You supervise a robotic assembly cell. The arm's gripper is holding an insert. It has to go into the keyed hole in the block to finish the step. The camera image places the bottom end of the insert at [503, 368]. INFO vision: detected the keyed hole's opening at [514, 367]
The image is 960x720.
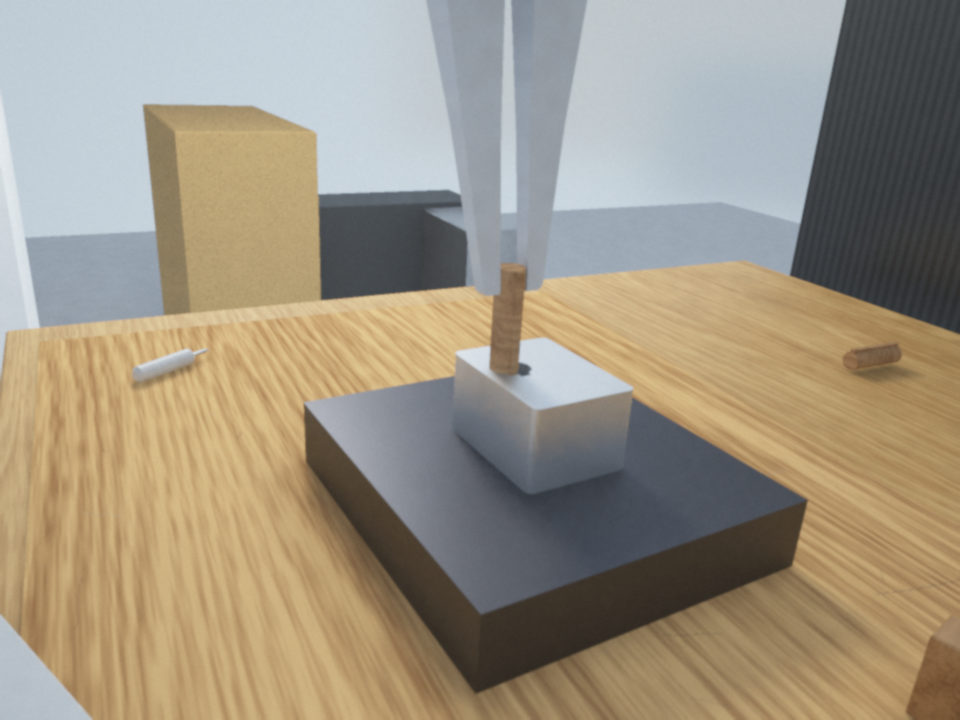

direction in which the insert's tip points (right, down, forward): [-0.05, 0.93, 0.37]
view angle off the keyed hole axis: 68°
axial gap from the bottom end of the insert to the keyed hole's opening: 0.2 mm
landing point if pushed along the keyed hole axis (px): [503, 368]
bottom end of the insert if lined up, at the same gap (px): [514, 367]
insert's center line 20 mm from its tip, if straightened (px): [507, 319]
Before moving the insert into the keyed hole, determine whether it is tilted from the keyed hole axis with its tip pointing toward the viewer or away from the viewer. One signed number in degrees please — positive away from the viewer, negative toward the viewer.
0
